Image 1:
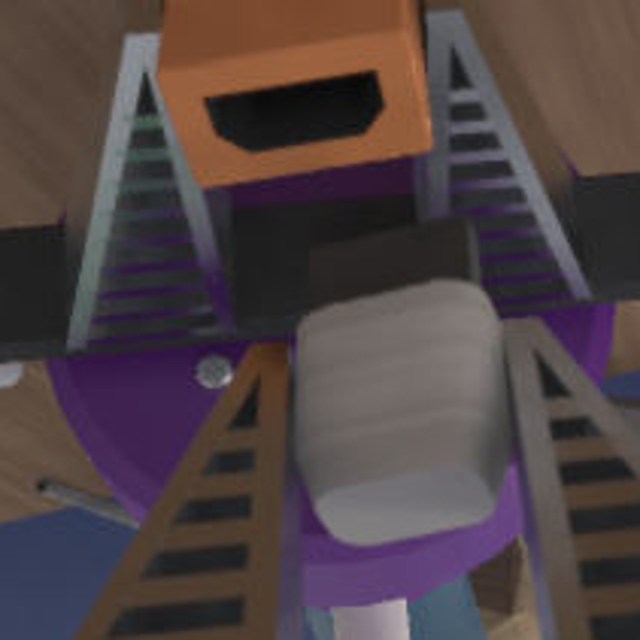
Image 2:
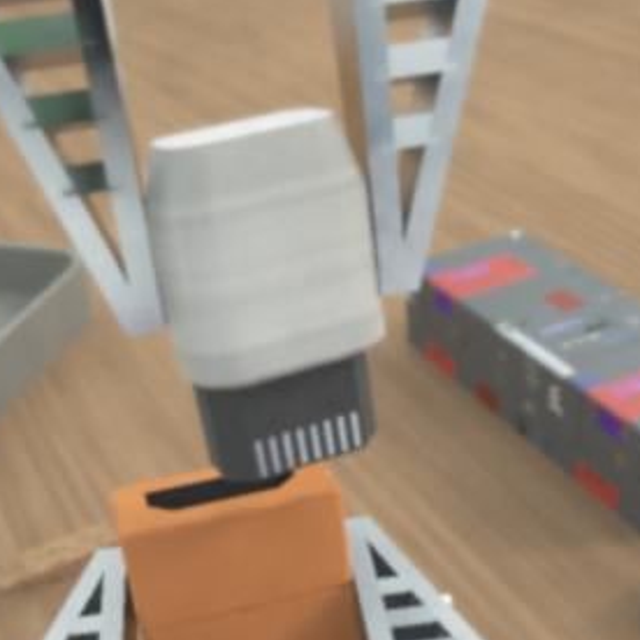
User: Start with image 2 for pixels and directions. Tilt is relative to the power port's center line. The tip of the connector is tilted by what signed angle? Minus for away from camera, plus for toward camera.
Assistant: -3.6°
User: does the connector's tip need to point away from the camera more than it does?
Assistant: no
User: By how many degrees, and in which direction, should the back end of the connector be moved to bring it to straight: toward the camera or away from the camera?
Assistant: 3.6°, away from the camera
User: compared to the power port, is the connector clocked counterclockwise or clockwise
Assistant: counterclockwise
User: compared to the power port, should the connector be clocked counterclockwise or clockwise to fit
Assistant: clockwise
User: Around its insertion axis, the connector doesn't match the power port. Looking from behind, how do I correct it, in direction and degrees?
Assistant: Clockwise by 8.2°
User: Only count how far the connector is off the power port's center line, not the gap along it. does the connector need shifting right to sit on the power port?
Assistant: no
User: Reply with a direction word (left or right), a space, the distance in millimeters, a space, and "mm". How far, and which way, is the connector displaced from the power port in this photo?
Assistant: right 8.7 mm
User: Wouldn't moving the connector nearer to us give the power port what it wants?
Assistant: No
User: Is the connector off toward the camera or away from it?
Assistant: toward
